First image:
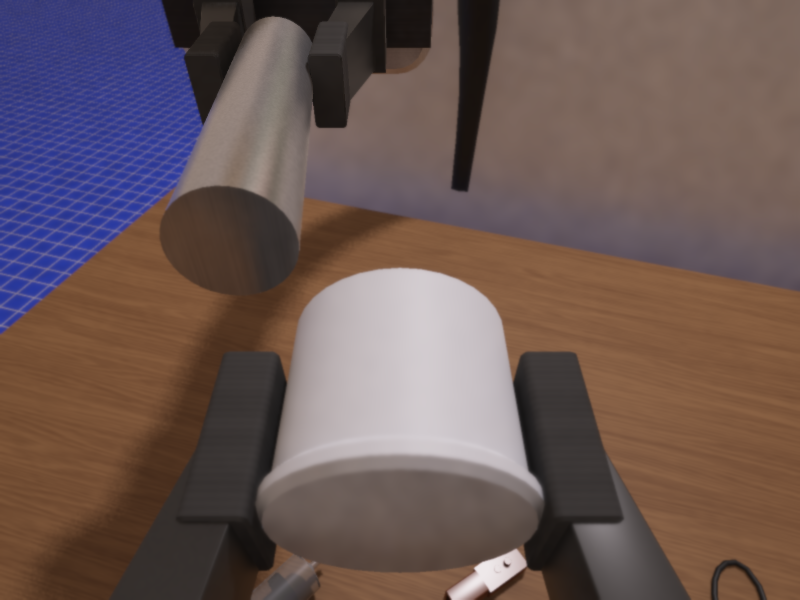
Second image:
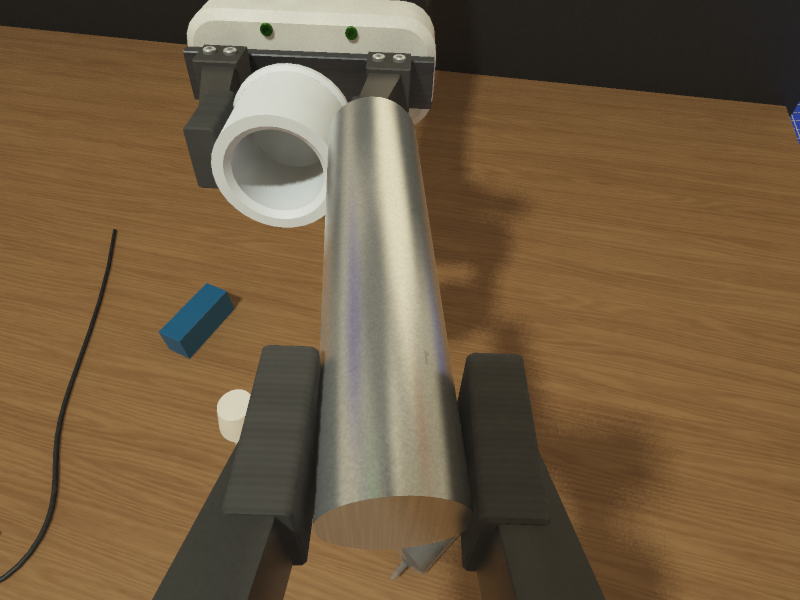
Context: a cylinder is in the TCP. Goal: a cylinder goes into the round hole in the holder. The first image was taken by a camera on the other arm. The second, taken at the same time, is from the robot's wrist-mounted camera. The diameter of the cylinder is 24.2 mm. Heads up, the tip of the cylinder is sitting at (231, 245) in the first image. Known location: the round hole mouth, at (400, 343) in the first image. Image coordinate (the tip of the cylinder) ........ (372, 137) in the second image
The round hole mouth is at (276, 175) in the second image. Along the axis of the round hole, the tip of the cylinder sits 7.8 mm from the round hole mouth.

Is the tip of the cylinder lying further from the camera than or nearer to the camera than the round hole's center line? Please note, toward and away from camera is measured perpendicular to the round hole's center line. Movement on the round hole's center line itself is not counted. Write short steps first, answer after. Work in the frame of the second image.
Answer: The second image: leading end at (372, 137), round hole at (276, 175)
The first image: leading end at (231, 245), round hole at (400, 343)
Let g be the gap along the axis, d the offset away from the second image's camera, and s the offset to the right in the second image
s ≈ 24.2 mm
In the second image it looks -19.6 mm out along the axis: 0.56 g + 0.82 d - 0.1 s = -19.6
In the first image it looks 17.6 mm out along the axis: 0.78 g - 0.6 d - 0.17 s = 17.6
Solving: g = 7.7 mm, d = -26.2 mm
So: nearer
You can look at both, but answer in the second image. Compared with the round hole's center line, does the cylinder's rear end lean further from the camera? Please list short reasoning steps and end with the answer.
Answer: If it were straight, the cylinder would be seen about 28° from end-on
It's seen about 32° from end-on
Its rear end leans 32 - 28 = 4° further from the camera, so its leading end points nearer to the camera
So: yes
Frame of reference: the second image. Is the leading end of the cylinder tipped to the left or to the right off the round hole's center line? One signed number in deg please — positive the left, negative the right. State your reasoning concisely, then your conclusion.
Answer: Leading end at (372, 137)
50 mm back along its center line: (379, 265)
If it were straight, that would be at (358, 252)
The difference has a component of 24.9 px to the right
At about 4.64 px/mm, that's 24.9 / 4.64 = 5.4 mm
Its rear end leans asin(5.4 / 50) = 6° that way, so its leading end points to the left
So: 6
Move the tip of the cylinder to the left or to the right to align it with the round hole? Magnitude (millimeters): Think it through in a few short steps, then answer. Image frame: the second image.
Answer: Leading end at (372, 137), round hole at (276, 175)
Gap along the axis ≈ 7.8 mm
Pushed straight in, it lands at (373, 124)
Its miss has a component of 81.9 px to the right
Scale that way ≈ 3.39 px/mm
Offset = 81.9 / 3.39 = 24.2 mm
So: left, 24.2 mm
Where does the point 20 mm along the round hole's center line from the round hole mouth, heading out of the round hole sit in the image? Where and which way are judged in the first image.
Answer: (399, 272)
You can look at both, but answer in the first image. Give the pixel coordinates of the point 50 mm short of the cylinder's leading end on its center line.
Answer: (260, 127)
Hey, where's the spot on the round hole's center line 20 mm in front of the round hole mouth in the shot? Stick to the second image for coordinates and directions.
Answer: (263, 213)
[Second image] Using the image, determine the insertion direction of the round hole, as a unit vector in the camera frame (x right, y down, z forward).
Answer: [0.02, -0.70, 0.71]
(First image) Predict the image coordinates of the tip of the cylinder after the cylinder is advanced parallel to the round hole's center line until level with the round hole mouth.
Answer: (220, 275)
